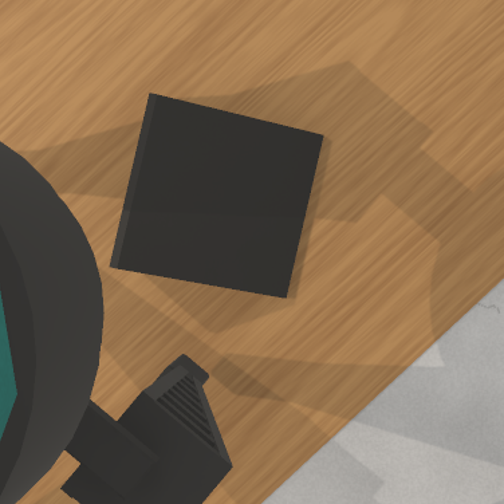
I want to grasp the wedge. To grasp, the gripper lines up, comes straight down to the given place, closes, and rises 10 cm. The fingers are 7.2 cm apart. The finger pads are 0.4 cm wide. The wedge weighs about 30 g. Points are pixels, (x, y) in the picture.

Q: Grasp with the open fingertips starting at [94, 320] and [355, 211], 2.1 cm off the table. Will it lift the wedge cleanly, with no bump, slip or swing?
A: No.
